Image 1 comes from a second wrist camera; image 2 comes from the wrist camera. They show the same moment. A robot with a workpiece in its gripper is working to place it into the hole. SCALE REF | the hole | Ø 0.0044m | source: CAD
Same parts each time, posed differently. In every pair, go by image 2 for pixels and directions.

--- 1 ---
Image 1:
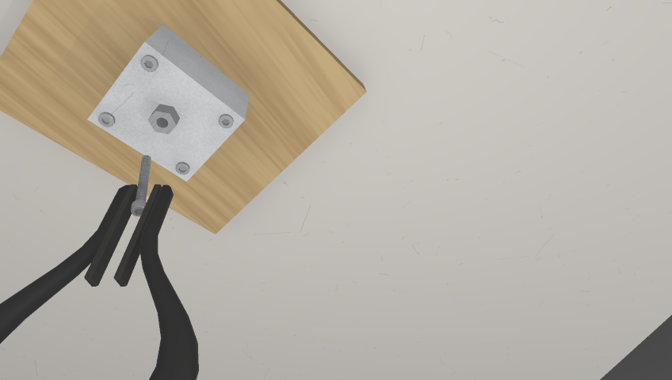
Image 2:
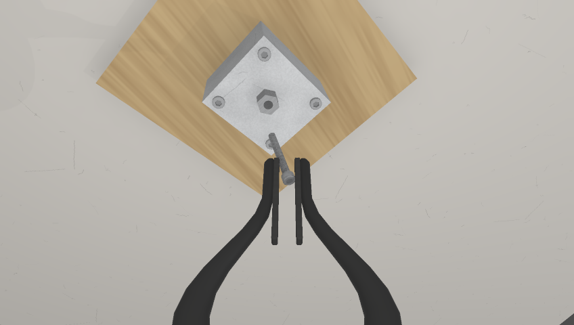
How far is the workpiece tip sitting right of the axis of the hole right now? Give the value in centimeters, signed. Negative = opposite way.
0.0
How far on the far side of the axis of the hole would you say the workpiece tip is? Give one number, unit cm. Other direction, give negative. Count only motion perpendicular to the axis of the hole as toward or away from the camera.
0.2
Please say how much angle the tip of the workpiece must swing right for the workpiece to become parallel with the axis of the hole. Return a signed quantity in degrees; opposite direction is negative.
8
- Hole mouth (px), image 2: x=268, y=105
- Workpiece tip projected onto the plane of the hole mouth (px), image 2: x=267, y=109

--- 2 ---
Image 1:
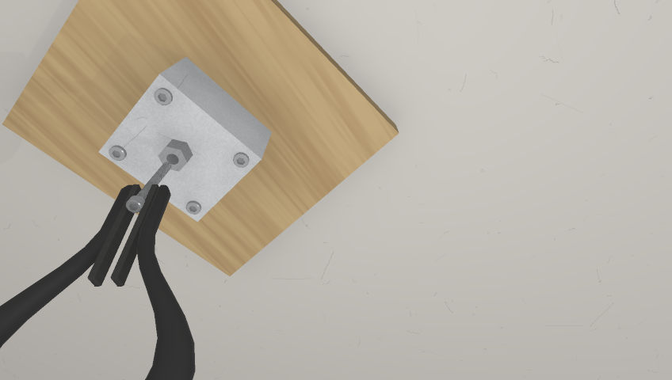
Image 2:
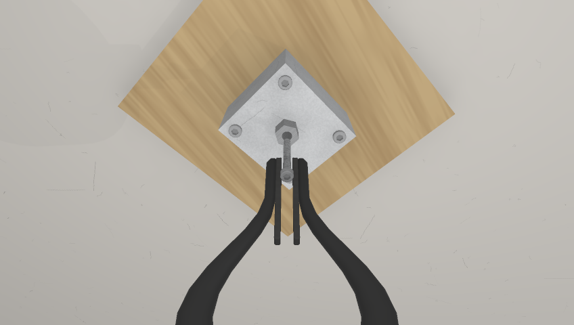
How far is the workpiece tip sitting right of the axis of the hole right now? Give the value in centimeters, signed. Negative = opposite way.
0.0
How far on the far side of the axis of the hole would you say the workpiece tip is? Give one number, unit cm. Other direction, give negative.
0.0
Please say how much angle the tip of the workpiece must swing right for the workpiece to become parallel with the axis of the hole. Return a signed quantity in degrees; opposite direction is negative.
0
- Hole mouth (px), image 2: x=287, y=136
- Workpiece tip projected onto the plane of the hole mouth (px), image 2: x=287, y=136
